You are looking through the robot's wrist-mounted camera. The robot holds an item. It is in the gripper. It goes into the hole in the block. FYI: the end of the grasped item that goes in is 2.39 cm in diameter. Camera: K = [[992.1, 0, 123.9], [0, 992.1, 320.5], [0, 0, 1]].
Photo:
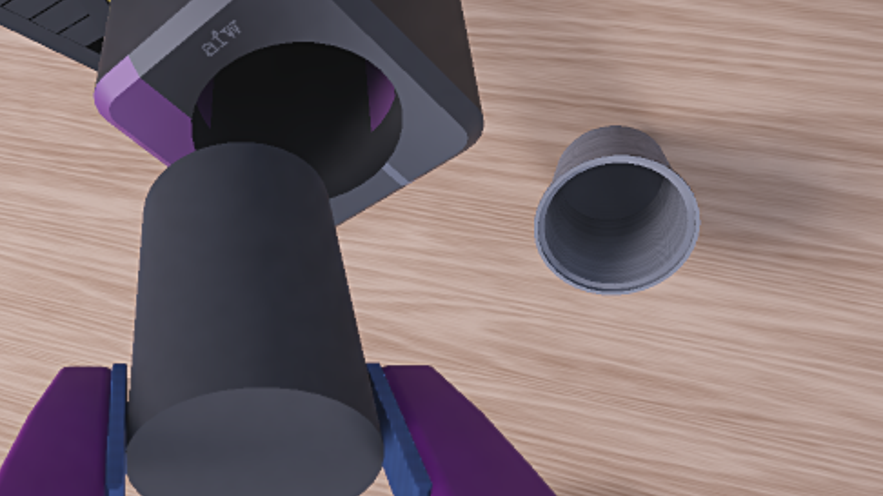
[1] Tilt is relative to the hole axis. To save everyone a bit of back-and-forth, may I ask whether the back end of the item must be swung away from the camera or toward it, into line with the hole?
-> Away

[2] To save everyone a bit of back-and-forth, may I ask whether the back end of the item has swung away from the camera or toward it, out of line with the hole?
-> Toward

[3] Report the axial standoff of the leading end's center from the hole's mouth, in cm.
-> 0.68

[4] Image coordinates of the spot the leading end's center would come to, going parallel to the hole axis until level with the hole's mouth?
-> (237, 175)

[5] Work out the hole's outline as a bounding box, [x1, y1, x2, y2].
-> [192, 42, 402, 203]

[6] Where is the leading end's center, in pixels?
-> (235, 214)

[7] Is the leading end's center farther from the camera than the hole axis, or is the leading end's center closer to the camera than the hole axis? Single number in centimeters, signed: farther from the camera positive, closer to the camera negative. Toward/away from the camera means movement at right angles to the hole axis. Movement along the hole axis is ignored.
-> +0.74

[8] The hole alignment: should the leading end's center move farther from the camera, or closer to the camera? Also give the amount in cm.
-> 0.74 cm closer

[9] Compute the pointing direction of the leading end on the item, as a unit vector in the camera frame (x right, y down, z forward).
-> [0.02, -0.76, 0.65]

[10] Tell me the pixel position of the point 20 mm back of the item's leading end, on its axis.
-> (244, 342)

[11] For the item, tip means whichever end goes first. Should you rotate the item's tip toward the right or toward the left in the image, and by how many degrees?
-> Toward the right, 4°

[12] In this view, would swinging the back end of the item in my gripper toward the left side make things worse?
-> No

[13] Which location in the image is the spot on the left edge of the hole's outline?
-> (191, 130)

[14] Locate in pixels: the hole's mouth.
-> (295, 129)
